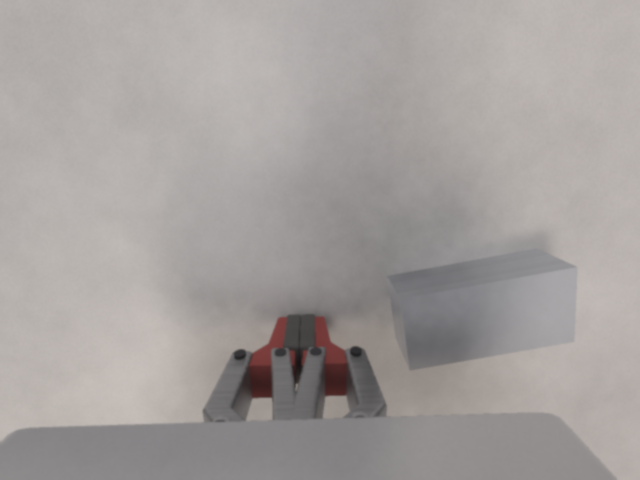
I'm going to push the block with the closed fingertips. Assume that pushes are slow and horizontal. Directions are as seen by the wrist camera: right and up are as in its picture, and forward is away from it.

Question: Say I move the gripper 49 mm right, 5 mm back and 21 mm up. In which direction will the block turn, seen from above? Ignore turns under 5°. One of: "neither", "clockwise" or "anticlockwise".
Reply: clockwise
